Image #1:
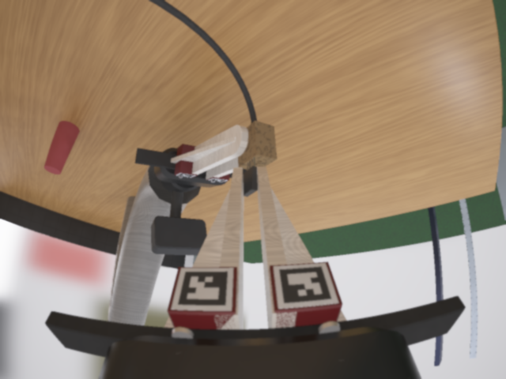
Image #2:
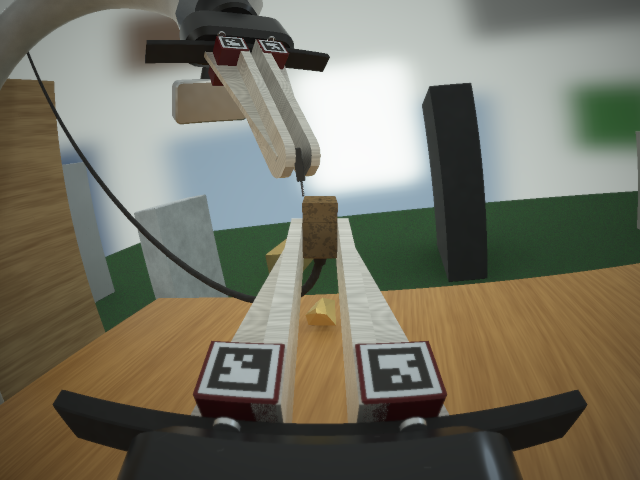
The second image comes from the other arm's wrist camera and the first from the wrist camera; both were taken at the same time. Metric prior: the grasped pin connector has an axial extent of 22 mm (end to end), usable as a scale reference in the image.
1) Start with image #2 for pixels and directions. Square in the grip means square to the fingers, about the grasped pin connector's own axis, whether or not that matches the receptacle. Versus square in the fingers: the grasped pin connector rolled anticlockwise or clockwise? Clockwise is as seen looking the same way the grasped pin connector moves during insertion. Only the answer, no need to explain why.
clockwise
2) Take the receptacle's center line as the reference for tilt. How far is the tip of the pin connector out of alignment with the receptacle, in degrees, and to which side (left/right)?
7 degrees, right
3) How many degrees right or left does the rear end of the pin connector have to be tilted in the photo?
7° right.
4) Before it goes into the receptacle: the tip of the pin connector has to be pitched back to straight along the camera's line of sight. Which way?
Away from the lens
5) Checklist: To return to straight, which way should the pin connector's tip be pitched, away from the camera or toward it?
The tip should be pitched 4° away from the camera.
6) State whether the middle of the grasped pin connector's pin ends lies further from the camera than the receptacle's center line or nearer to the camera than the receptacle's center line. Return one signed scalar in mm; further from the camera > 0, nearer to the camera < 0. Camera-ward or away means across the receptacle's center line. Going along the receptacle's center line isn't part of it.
4.8
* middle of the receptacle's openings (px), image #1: [257, 163]
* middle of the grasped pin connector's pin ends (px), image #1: [250, 160]
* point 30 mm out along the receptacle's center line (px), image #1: [259, 210]
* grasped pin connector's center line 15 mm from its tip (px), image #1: [250, 182]
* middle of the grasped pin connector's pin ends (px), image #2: [303, 196]
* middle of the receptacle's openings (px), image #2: [320, 199]
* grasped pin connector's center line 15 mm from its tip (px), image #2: [299, 163]
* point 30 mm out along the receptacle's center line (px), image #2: [320, 131]
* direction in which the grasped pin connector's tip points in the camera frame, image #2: [0.13, 0.97, 0.18]
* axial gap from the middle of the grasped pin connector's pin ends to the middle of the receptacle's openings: 0.9 mm
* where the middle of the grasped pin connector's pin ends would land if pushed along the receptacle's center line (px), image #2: [303, 198]
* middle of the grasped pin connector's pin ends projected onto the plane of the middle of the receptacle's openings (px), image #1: [250, 158]
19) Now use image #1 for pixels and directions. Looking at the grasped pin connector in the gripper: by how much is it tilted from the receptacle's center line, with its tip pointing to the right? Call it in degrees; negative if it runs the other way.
4
